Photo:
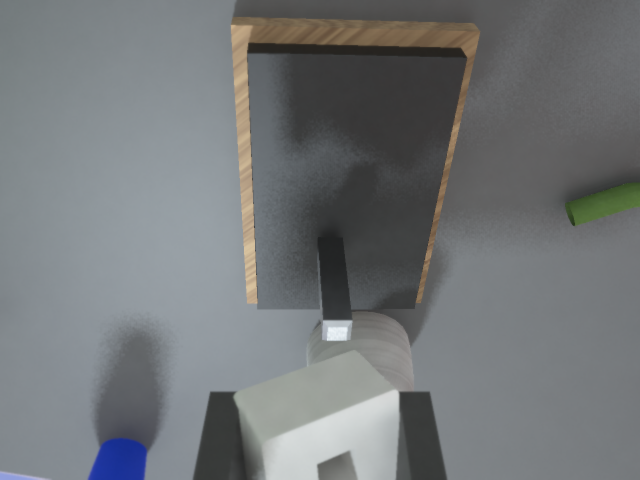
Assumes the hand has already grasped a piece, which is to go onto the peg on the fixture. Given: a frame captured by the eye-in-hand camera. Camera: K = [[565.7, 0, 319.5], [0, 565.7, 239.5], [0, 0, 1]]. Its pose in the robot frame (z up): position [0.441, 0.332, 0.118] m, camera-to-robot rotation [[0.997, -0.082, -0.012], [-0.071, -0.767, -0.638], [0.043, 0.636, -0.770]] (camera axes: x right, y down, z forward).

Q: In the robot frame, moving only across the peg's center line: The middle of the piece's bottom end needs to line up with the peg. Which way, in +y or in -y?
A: +y
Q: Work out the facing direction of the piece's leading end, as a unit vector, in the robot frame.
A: [-0.42, -0.25, -0.87]
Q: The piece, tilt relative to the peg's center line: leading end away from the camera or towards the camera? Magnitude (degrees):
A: 17° away
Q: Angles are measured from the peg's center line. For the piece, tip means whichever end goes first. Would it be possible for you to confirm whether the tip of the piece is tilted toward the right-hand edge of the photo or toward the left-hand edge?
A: It is tilted toward the left-hand edge.
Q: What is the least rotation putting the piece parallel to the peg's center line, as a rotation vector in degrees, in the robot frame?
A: [15, -25, 0]
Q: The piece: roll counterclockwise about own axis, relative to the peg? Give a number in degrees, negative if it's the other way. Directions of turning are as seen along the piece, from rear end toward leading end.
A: +2
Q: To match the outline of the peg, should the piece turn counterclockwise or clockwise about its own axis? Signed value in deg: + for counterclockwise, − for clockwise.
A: -2
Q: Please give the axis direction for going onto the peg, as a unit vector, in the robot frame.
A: [0.00, 0.00, -1.00]
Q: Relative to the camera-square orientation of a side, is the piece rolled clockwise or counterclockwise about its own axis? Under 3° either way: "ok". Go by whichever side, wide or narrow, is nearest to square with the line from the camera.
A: clockwise
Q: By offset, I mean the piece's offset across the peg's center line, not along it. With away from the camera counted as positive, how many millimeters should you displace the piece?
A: -1 mm
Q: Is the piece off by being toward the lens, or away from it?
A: Away from the lens, 1 mm.
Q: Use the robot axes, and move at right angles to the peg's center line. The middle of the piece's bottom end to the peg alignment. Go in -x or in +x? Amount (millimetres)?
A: 8 mm +x
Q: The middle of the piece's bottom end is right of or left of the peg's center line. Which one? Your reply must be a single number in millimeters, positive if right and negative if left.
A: -8
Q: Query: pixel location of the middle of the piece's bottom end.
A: [303, 423]
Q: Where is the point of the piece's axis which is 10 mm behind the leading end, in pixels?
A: [328, 458]
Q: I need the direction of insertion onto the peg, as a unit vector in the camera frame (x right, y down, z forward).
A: [-0.04, -0.64, 0.77]
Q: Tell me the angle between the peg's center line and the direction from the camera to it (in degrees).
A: 49
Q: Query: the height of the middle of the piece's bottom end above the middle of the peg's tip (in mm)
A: 20
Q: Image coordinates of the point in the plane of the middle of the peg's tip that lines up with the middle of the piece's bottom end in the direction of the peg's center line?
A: [301, 340]
